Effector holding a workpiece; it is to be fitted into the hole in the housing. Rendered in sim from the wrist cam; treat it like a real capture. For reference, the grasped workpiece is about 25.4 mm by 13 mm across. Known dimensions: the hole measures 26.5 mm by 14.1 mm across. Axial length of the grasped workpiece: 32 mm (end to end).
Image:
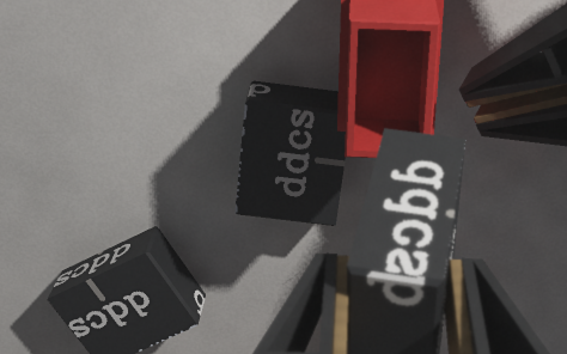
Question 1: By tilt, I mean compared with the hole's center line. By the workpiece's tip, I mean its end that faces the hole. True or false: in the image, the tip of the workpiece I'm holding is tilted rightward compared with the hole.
True

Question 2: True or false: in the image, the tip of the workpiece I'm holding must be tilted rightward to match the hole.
False

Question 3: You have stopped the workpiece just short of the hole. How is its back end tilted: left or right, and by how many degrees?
Left, 11°

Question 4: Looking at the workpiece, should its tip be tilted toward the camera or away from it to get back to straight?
away

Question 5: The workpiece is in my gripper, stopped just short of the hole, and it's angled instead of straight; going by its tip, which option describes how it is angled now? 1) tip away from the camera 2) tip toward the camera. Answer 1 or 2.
2

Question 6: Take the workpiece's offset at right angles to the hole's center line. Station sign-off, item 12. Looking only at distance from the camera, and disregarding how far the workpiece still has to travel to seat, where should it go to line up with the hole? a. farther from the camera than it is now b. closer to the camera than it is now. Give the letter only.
b

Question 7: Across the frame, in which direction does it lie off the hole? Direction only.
right

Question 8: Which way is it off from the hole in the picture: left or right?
Right

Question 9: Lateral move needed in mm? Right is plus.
-4.0 mm
